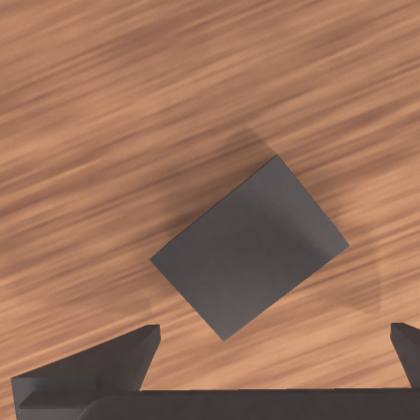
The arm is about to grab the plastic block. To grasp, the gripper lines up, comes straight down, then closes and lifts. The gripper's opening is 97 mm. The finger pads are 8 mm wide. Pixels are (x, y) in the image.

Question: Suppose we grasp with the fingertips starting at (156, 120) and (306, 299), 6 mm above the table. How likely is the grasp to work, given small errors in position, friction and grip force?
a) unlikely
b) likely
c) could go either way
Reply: b
